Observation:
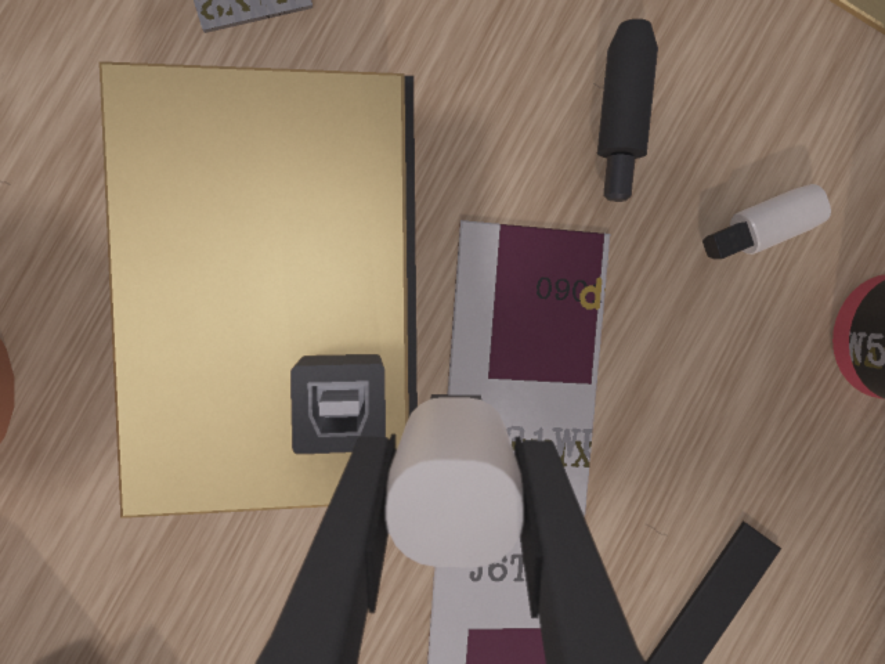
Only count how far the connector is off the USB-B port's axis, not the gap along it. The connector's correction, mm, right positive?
-18.8 mm
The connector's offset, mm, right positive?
18.8 mm
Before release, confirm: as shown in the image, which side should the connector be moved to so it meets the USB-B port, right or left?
Left
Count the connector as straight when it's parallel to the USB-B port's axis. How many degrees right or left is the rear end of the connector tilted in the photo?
10° left.
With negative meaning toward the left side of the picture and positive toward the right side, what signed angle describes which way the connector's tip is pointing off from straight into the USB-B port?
+10°
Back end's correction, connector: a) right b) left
a
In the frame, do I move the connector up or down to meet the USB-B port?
up
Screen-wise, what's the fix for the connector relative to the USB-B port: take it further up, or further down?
Take it further up on the screen.
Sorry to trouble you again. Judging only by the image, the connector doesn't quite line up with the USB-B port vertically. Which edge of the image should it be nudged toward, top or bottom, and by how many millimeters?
Top, 1.1 mm
